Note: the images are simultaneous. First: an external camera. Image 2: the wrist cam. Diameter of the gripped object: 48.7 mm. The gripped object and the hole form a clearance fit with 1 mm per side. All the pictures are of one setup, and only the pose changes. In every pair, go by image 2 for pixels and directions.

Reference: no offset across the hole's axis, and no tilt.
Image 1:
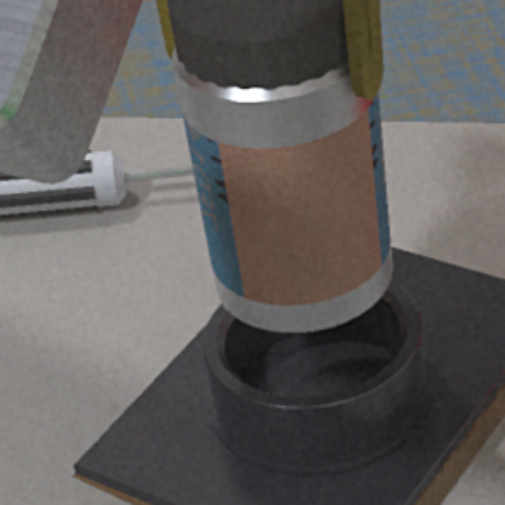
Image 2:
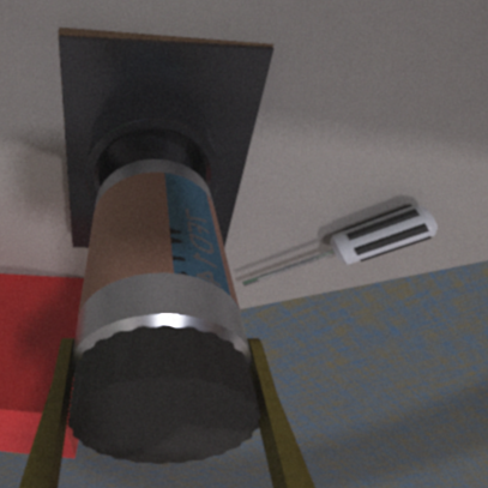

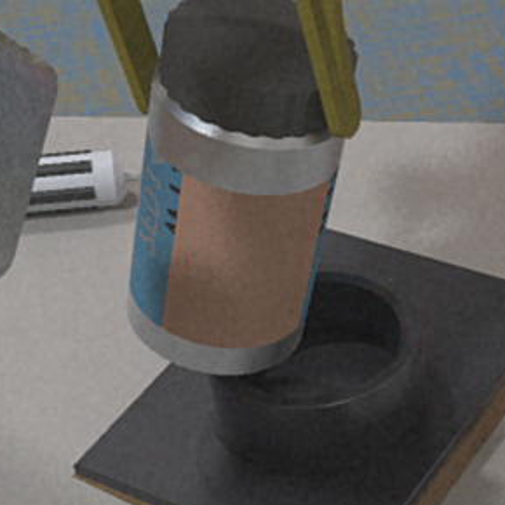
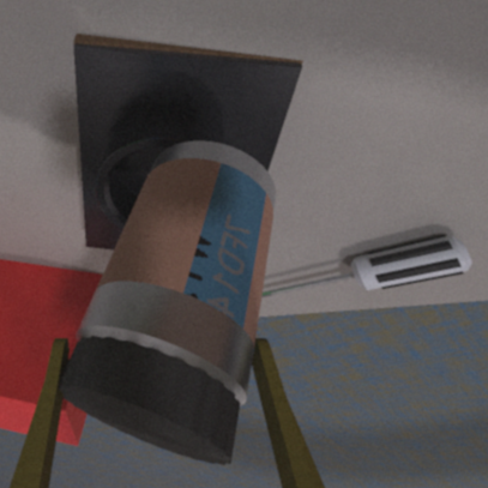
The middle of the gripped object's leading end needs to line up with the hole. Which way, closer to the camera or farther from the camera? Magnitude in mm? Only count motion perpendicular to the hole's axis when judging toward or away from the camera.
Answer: farther, 17.7 mm

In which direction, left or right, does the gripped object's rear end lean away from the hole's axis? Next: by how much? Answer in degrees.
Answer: left, 14 degrees

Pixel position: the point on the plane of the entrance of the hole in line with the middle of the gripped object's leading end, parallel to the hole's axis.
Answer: [210, 165]

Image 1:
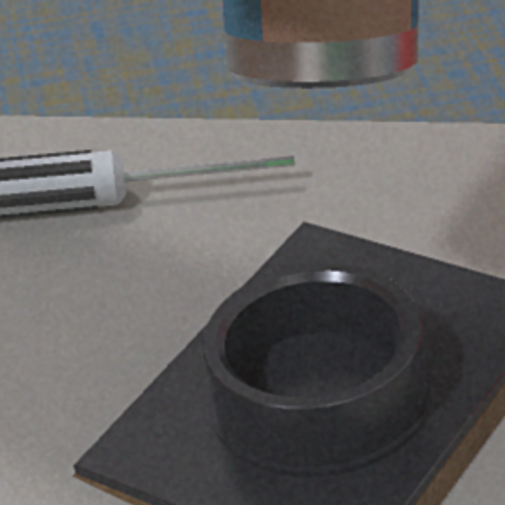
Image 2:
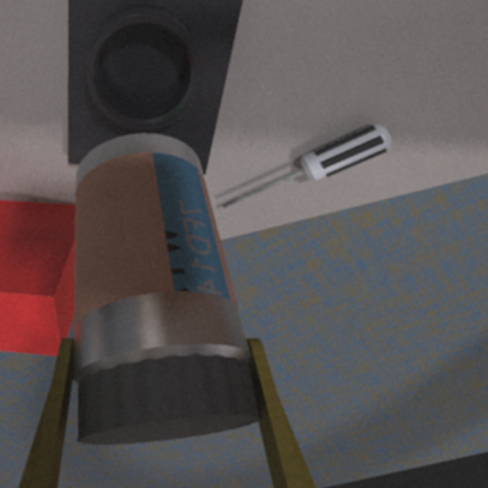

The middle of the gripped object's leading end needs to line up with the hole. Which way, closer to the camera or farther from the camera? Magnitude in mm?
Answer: closer, 17.5 mm

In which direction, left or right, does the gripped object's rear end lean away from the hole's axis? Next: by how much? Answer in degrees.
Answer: right, 5 degrees

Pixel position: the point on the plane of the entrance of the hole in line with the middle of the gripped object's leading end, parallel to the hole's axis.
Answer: [138, 107]
